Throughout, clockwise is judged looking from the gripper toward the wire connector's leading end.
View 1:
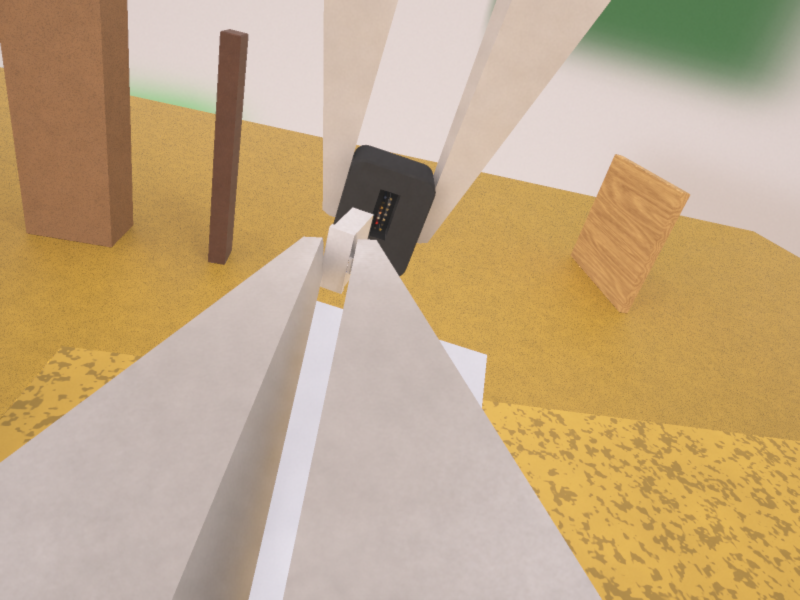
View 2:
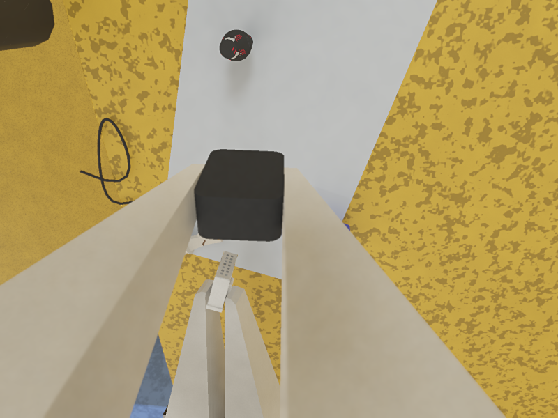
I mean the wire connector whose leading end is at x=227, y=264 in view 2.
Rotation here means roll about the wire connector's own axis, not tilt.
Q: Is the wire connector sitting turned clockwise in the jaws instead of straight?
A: yes
